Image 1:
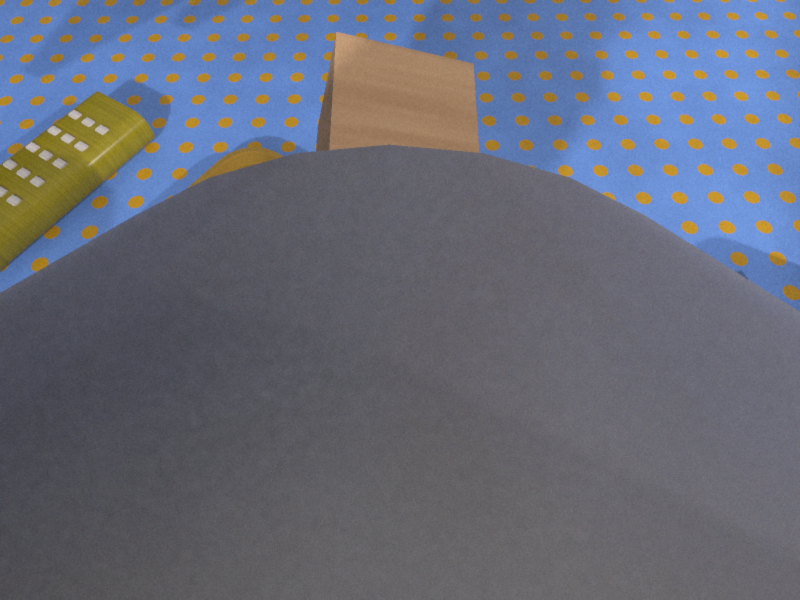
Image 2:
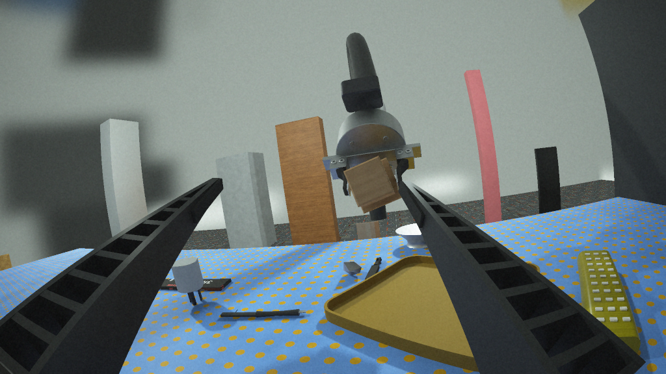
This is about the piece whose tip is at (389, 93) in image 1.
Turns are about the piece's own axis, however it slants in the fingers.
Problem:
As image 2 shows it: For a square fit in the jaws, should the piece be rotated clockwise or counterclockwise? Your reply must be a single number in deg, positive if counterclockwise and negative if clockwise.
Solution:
-16
